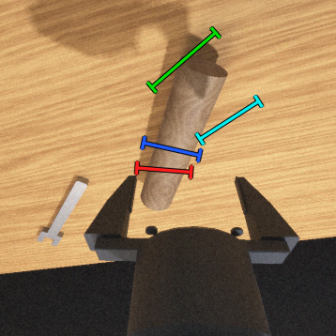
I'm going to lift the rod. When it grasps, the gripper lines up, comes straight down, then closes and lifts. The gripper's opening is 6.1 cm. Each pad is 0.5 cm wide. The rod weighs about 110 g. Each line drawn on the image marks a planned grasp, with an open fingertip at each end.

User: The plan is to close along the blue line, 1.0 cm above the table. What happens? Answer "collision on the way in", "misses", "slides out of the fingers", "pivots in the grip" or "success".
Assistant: success
